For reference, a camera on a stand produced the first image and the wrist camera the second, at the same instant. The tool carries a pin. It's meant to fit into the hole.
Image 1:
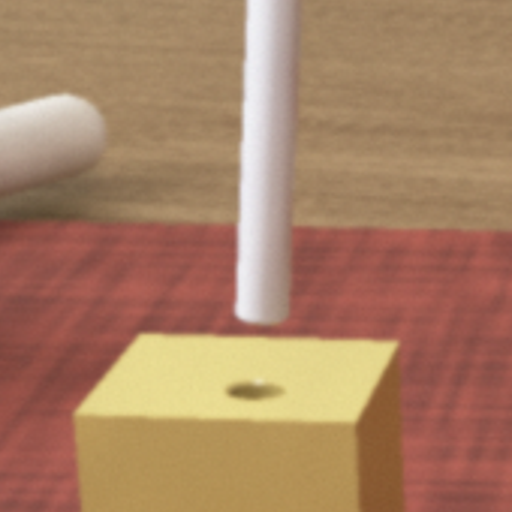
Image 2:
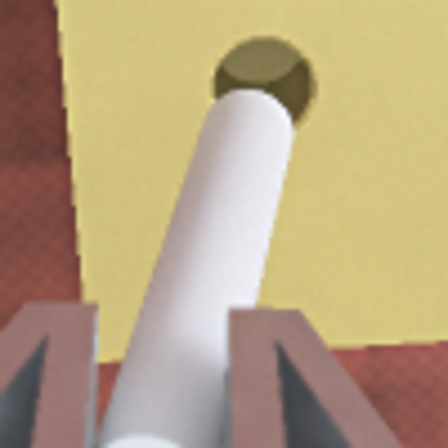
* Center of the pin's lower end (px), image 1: (262, 317)
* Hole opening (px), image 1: (257, 389)
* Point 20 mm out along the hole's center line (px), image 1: (247, 215)
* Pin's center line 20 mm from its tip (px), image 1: (269, 143)
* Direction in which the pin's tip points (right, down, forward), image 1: [-0.12, 0.91, 0.40]
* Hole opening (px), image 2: (262, 89)
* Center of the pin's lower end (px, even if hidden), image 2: (248, 131)
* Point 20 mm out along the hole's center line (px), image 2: (270, 196)
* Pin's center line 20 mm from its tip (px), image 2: (217, 237)
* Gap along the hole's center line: 8.4 mm
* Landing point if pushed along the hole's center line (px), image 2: (245, 88)
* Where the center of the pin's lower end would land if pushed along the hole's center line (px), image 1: (266, 390)

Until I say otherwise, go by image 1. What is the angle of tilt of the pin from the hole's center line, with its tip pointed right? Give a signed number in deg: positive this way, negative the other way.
-5

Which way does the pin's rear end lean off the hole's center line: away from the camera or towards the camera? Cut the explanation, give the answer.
Towards

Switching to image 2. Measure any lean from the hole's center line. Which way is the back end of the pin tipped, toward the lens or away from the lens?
Toward the lens

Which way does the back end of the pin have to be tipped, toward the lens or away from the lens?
Away from the lens

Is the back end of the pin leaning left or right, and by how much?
Left, 6°

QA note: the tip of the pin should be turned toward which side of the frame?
Left
